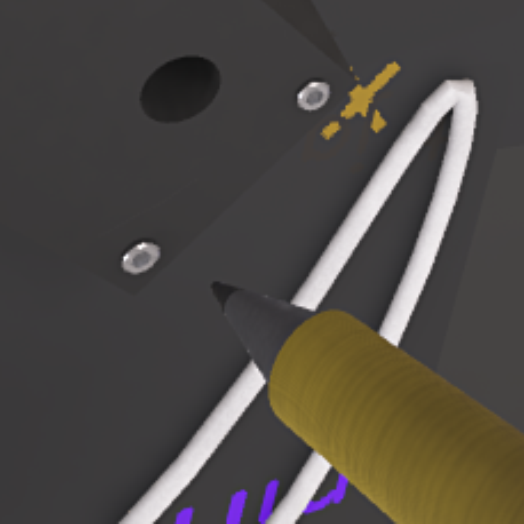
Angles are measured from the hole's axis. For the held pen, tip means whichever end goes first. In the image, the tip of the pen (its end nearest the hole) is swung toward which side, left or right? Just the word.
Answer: left
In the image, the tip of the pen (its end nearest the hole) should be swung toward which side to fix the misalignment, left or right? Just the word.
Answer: right
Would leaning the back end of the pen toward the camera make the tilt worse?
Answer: Yes
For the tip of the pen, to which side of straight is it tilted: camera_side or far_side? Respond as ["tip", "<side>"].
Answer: ["tip", "far_side"]
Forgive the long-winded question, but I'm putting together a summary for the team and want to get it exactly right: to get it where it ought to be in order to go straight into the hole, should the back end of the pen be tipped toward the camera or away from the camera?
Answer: Away
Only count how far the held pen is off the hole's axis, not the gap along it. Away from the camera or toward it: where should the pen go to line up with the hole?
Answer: Away from it
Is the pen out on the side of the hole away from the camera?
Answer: No
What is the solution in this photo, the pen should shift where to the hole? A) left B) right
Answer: B
